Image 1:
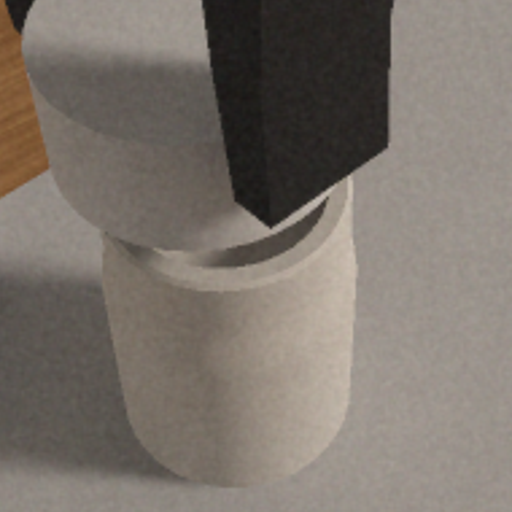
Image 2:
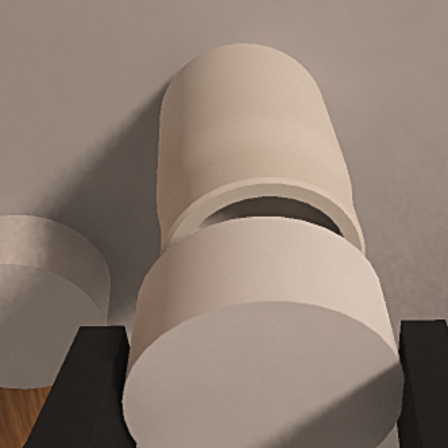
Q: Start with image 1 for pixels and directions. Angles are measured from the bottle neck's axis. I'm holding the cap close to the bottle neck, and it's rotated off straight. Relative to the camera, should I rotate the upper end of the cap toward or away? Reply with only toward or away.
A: toward
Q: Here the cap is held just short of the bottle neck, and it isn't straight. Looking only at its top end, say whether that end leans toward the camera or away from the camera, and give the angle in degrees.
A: Away from the camera, 2°
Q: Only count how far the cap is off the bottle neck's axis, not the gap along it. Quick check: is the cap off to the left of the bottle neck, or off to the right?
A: It's off to the left.
